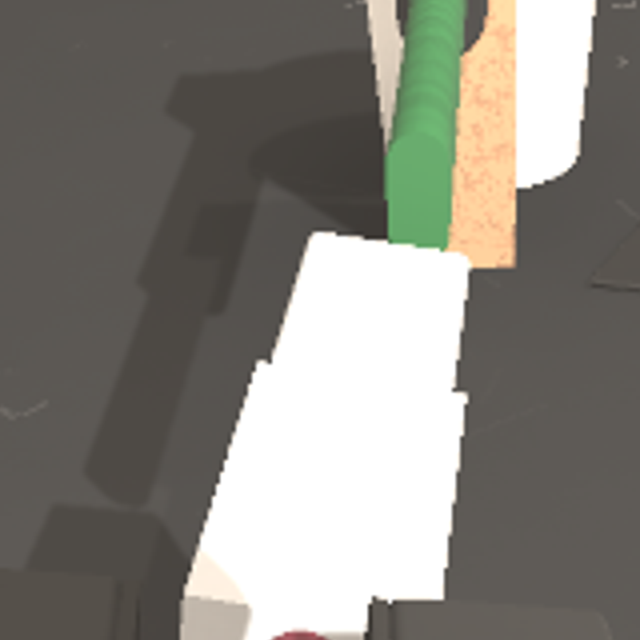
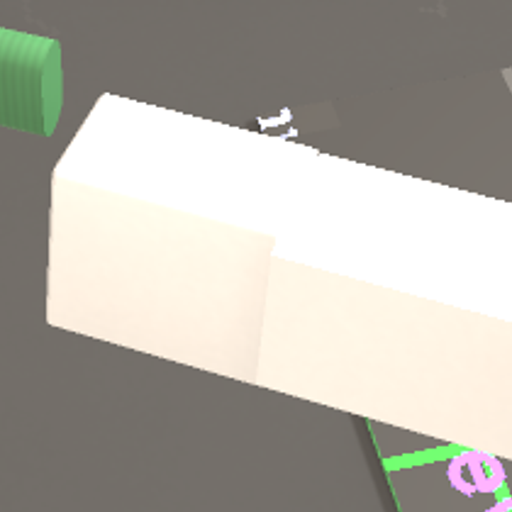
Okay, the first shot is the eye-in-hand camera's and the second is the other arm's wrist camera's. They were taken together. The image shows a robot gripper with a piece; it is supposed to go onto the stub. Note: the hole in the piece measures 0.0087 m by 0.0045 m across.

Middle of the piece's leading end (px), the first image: [373, 350]
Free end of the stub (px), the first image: [418, 200]
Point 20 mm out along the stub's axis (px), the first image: [403, 342]
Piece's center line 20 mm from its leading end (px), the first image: [339, 510]
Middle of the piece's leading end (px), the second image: [73, 208]
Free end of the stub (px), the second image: [52, 89]
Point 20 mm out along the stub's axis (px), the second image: [335, 154]
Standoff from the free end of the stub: 2.3 mm
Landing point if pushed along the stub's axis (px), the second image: [43, 200]
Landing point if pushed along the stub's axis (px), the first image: [376, 335]
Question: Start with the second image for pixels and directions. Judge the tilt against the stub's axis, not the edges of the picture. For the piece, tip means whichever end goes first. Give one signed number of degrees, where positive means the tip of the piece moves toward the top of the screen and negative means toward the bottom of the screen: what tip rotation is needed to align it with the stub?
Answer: -2
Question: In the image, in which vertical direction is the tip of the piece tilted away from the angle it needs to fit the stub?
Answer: Up
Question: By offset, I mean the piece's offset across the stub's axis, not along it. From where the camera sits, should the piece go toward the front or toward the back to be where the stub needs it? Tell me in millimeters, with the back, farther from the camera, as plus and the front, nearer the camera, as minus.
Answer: -4.7 mm
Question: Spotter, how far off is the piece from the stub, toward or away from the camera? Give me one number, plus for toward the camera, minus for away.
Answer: -4.7 mm
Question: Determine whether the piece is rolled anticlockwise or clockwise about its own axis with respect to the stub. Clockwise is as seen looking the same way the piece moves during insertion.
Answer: Clockwise
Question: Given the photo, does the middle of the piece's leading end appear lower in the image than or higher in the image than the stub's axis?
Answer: Lower
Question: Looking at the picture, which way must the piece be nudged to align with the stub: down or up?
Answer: Up
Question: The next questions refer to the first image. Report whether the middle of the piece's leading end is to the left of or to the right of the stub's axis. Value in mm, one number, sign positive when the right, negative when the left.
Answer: -1.6
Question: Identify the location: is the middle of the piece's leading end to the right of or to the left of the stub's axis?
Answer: Left
